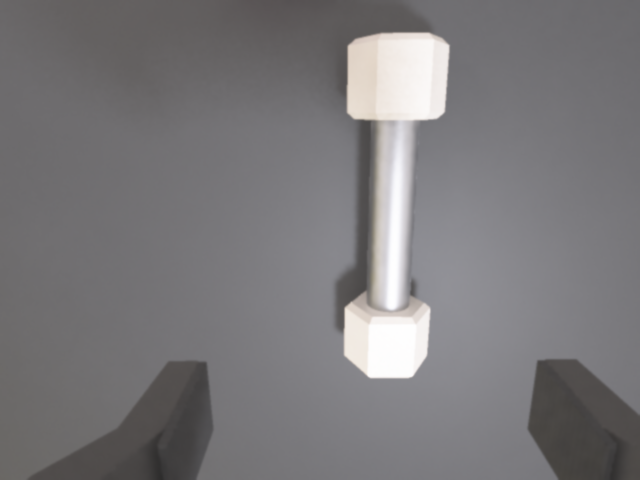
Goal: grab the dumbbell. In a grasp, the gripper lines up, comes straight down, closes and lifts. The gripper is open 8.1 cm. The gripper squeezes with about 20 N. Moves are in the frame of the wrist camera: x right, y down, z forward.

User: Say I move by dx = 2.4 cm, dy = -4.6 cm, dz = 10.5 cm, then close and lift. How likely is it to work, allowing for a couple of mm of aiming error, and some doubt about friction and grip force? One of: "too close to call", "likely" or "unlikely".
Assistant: unlikely

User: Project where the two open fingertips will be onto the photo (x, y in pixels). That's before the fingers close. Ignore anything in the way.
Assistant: (311, 227) and (478, 225)

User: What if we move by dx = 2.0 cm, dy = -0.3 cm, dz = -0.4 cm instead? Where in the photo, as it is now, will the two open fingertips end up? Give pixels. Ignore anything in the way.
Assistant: (286, 390) and (619, 389)

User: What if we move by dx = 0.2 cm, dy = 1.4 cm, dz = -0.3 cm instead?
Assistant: (216, 454) and (544, 453)

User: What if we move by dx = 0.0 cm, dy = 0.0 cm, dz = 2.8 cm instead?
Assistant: (232, 364) and (488, 363)

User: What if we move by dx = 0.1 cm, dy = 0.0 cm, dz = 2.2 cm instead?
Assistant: (232, 370) and (500, 369)

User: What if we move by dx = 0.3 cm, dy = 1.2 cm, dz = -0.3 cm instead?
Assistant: (221, 447) and (550, 447)

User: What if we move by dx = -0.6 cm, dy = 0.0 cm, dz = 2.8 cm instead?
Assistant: (213, 365) and (470, 364)

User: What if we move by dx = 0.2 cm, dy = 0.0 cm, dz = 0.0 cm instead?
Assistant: (217, 395) and (538, 394)
